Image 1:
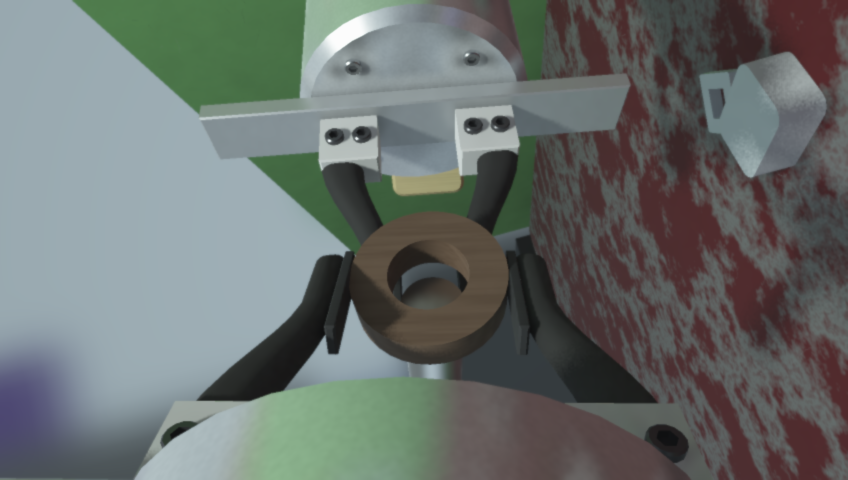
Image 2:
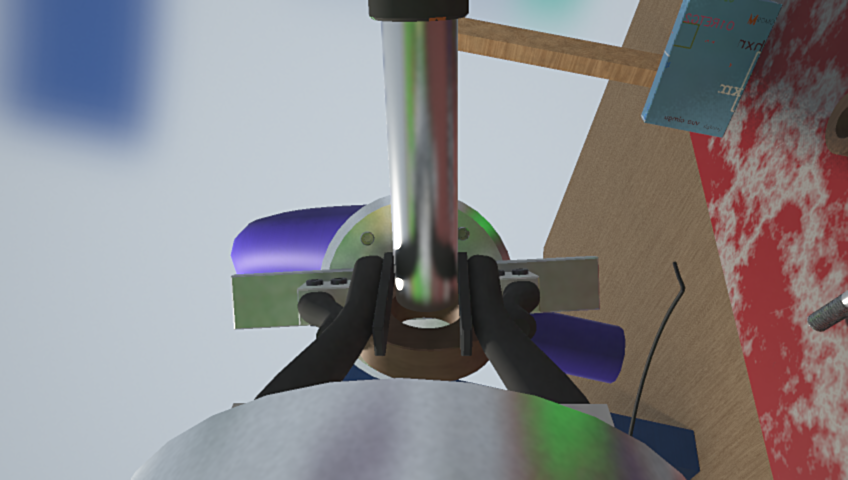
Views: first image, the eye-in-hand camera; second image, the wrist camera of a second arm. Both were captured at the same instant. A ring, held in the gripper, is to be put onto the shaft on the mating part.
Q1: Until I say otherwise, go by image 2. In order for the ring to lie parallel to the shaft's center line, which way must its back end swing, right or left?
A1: right
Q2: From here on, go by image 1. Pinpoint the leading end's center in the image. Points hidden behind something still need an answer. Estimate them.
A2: x=431, y=295
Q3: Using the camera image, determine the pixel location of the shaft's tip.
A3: x=432, y=304
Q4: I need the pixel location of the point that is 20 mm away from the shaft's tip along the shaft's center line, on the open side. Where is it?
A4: x=430, y=254
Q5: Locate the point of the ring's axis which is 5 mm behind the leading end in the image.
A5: x=429, y=283
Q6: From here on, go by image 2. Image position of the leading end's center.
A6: x=426, y=306
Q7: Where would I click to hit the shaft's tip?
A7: x=427, y=295
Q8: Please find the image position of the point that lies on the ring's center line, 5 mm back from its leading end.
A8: x=426, y=323
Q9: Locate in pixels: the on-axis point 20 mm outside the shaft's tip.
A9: x=428, y=361
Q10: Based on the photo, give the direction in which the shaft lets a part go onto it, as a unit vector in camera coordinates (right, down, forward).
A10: [-0.03, -0.90, -0.43]
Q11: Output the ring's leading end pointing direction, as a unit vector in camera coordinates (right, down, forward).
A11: [0.03, -0.90, -0.44]
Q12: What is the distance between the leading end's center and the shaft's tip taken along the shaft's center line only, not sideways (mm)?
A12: 3
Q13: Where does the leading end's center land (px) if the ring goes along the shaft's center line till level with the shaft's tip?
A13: x=426, y=296
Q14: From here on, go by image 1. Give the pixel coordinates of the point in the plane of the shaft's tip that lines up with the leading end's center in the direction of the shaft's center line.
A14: x=431, y=301
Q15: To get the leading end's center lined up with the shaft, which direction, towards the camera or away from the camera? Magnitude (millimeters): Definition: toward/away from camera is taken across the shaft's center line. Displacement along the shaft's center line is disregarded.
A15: 1 mm towards
